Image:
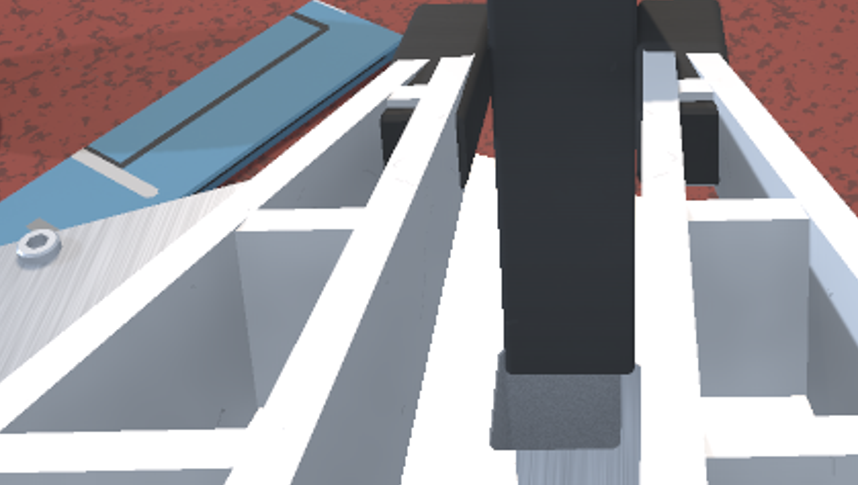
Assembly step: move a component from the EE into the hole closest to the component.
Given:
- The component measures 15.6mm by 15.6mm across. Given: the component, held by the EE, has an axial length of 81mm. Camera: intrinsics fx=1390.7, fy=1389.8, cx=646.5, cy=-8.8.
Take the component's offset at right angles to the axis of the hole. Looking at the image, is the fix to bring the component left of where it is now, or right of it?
The fix is to bring it left.

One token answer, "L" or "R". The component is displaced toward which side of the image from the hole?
R

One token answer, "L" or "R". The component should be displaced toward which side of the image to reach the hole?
L

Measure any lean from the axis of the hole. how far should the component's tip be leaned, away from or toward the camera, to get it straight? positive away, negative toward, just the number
+5°

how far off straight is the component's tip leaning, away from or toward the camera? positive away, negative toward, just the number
-5°

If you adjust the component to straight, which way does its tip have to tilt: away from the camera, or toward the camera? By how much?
Away from the camera, 5 degrees

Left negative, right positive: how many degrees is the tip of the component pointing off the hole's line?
-2°

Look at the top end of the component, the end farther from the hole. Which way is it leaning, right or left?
Right

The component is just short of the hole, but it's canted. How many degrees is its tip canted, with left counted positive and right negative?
+2°

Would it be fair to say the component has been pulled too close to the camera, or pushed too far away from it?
pushed

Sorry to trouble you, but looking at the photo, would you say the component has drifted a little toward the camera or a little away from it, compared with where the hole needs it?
away
